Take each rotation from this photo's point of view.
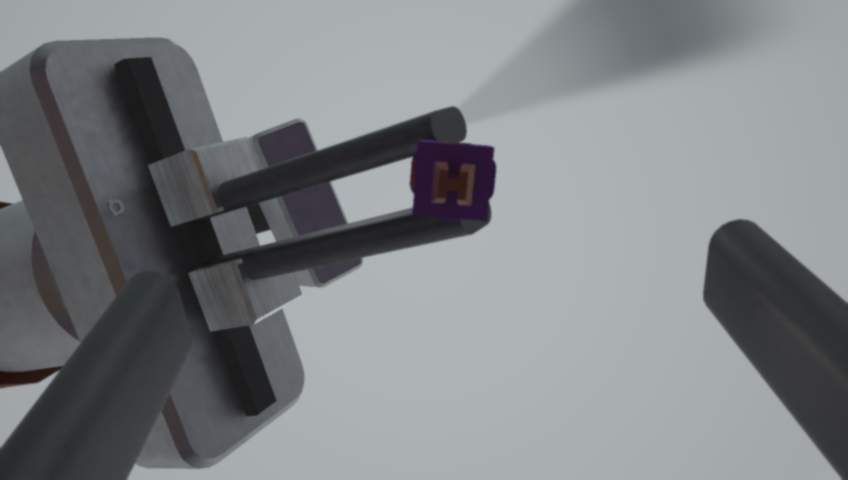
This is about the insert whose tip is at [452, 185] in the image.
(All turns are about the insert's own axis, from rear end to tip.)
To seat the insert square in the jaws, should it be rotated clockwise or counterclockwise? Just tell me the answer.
Counterclockwise
